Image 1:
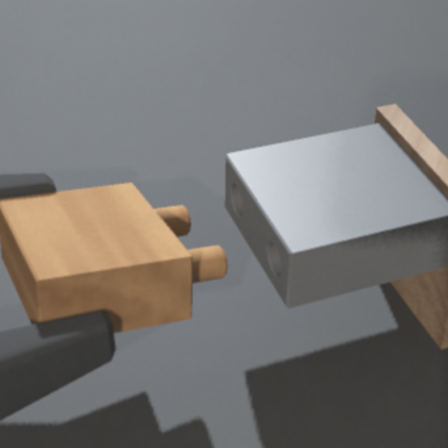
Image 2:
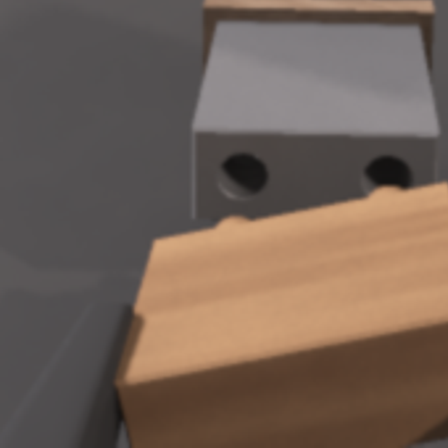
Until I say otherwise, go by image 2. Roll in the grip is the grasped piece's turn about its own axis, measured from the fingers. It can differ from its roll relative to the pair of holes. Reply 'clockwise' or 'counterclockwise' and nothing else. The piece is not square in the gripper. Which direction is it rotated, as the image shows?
counterclockwise
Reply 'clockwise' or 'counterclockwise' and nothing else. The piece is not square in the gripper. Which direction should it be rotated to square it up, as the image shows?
clockwise
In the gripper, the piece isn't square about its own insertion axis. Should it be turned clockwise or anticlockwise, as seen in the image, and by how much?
clockwise, 13°
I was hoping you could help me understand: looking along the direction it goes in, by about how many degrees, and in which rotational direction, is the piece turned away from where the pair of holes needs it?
13° counterclockwise
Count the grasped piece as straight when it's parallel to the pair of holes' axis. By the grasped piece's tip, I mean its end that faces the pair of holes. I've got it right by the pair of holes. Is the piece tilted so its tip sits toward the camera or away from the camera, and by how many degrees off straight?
Tip away from the camera, 6°
